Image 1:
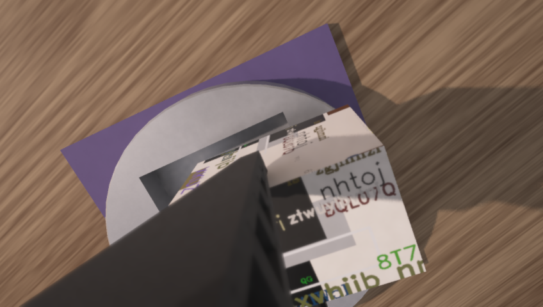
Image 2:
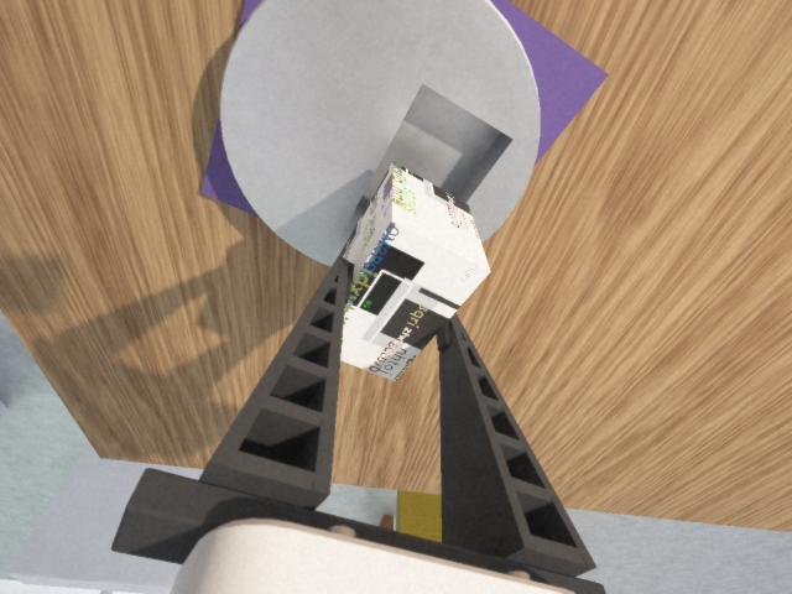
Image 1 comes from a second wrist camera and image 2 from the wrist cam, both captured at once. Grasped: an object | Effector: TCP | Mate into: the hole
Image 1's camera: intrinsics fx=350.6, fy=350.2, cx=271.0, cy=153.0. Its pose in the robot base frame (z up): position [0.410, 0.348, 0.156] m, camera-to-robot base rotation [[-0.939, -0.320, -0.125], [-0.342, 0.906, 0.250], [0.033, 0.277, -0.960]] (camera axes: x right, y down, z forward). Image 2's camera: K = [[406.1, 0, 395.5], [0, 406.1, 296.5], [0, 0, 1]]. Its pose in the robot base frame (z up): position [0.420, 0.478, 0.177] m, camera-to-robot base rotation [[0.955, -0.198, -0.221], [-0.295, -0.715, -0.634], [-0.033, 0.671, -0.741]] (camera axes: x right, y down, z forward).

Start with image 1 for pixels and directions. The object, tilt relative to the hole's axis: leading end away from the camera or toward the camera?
Toward

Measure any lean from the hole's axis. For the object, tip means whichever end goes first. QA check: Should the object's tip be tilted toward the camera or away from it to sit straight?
The tip should be tilted 3° away from the camera.

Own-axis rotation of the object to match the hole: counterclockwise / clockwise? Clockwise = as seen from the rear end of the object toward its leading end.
Counterclockwise

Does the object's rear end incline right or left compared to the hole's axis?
Left

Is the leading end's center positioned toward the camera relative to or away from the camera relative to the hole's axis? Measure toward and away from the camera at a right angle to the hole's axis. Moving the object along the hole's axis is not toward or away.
Toward

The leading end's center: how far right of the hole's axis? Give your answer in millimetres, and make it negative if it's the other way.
21.9

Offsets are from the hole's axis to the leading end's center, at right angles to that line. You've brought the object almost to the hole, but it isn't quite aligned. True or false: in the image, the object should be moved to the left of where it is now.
True

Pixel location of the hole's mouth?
(231, 187)

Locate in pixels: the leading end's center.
(288, 176)

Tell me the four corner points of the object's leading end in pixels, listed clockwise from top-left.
(197, 163), (347, 104), (378, 189), (236, 238)

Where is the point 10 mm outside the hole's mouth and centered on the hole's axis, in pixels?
(229, 197)

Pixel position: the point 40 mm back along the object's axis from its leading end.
(288, 234)

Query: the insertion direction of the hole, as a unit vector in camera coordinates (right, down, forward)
[-0.03, -0.28, 0.96]

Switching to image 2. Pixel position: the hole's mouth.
(424, 183)

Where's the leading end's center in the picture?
(394, 240)

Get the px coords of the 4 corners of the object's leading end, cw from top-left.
(393, 161), (468, 204), (395, 303), (328, 273)

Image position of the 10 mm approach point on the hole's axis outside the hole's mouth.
(425, 195)

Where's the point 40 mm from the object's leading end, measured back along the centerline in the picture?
(394, 298)

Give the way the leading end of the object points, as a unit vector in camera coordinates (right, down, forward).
[0.00, -0.61, 0.79]

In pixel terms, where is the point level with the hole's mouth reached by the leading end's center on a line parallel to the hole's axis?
(395, 225)

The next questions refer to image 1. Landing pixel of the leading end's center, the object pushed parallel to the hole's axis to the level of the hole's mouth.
(285, 166)
